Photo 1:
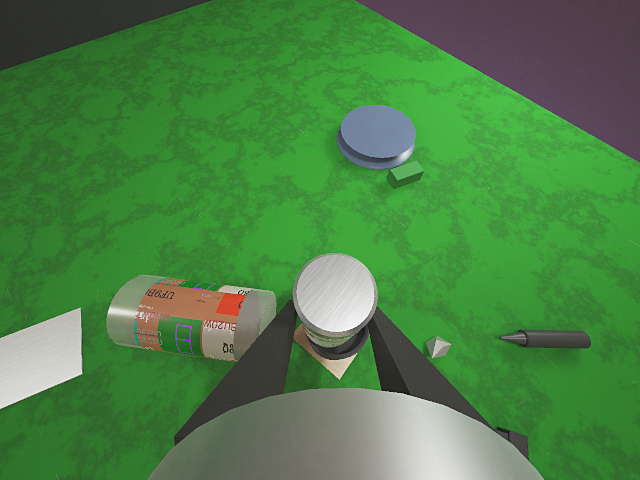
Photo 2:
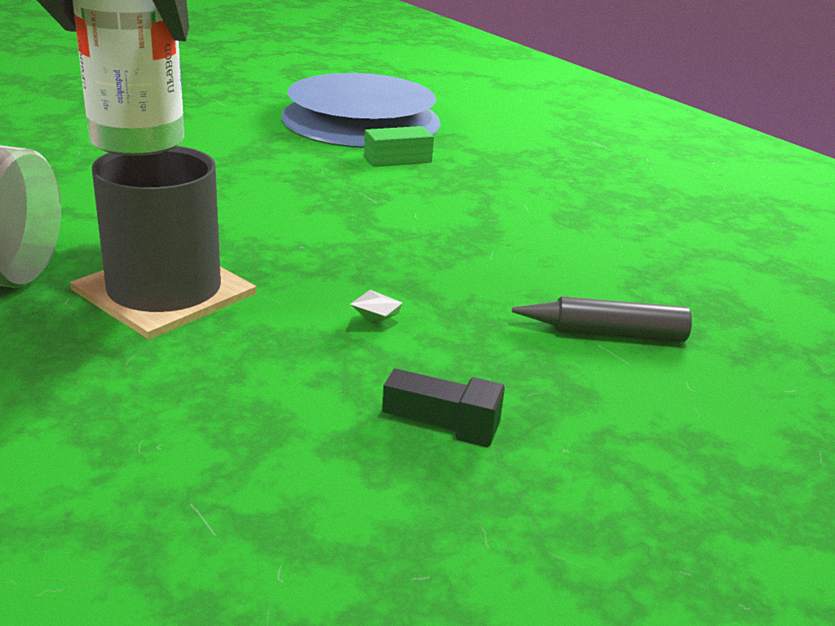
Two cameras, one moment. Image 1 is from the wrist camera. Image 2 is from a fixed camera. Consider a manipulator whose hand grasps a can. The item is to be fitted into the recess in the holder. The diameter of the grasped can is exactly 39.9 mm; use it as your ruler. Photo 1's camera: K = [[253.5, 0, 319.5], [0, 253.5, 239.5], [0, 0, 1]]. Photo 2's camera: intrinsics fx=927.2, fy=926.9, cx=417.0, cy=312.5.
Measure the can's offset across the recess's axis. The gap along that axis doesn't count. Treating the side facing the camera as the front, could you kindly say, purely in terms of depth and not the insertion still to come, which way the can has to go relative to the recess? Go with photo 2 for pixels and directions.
Toward the front

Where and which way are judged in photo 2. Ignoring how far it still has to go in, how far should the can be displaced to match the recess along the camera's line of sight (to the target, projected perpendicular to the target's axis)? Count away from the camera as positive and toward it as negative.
-3 mm

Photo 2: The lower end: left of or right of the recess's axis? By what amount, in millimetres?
Left, 6 mm

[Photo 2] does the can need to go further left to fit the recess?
no

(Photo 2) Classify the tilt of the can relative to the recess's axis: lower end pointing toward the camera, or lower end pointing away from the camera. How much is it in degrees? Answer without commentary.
0 degrees

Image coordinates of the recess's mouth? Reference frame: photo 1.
[337, 322]

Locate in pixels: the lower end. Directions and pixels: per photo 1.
[328, 319]

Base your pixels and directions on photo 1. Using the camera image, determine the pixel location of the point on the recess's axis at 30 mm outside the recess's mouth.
[339, 316]

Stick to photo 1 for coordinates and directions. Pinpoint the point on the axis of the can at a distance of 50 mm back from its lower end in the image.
[331, 306]

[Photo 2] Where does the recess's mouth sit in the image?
[154, 165]

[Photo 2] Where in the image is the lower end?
[137, 141]

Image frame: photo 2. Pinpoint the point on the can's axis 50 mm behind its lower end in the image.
[127, 24]

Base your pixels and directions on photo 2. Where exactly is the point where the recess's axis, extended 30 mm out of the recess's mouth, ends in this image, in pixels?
[149, 99]

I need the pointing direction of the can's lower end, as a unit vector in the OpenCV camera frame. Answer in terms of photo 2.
[-0.07, 0.86, 0.50]

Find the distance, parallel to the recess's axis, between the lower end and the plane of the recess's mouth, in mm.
10 mm

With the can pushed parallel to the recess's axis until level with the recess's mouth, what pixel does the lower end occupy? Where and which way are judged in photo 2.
[139, 163]

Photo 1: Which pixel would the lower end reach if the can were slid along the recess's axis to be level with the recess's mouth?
[328, 321]
